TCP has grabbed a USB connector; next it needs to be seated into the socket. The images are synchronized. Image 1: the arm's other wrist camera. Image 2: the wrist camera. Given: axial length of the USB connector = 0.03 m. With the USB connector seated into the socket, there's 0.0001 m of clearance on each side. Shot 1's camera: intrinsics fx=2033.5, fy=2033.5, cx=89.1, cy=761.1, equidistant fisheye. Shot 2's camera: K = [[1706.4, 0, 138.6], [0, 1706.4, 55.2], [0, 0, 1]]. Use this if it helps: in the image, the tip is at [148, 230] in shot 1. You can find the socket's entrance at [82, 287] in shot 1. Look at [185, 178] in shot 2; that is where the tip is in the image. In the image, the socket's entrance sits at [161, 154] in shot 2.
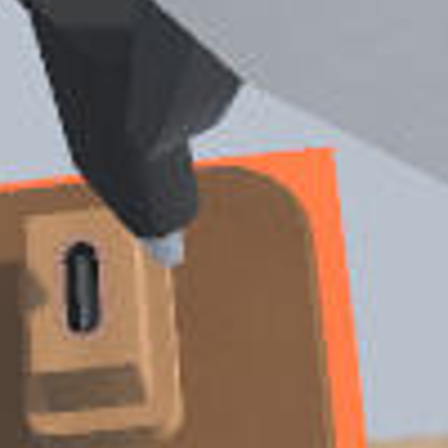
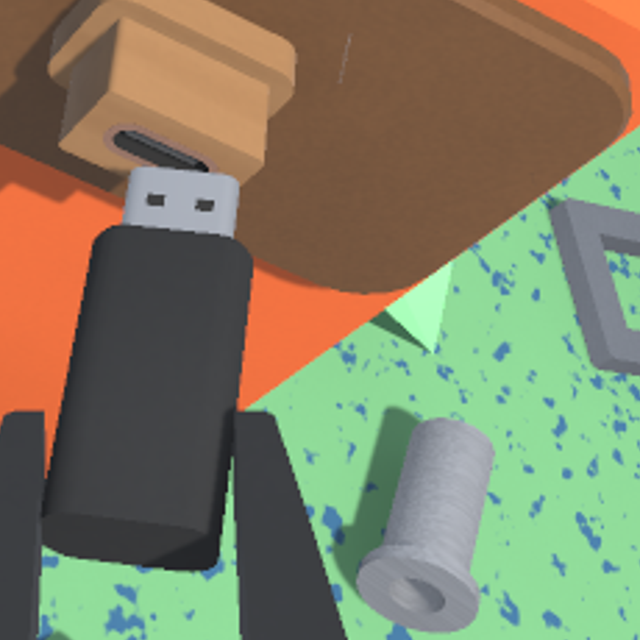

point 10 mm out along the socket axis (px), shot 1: [62, 228]
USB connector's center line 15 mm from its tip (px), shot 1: [121, 123]
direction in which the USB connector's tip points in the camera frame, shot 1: [0.15, 0.28, 0.95]
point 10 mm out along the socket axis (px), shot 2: [148, 256]
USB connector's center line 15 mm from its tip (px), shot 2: [159, 345]
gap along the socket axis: 6.7 mm
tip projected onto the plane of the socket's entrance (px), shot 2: [192, 110]
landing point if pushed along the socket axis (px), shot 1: [158, 269]

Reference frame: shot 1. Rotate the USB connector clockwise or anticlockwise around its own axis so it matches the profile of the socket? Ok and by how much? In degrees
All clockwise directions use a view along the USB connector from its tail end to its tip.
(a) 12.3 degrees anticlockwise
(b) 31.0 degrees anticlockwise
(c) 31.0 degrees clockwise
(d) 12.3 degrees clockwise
c

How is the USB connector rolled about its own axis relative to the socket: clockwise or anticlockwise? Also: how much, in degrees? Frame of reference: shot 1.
31.0 degrees anticlockwise

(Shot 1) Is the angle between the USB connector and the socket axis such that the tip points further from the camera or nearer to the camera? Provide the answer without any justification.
nearer

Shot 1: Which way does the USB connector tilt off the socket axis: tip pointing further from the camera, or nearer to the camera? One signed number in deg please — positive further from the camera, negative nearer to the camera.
-2.1

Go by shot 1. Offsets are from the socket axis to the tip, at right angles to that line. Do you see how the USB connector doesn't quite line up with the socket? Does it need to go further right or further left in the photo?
It needs to go further left.

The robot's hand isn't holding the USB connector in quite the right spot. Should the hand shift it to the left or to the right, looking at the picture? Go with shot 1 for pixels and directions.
It should shift it to the left.
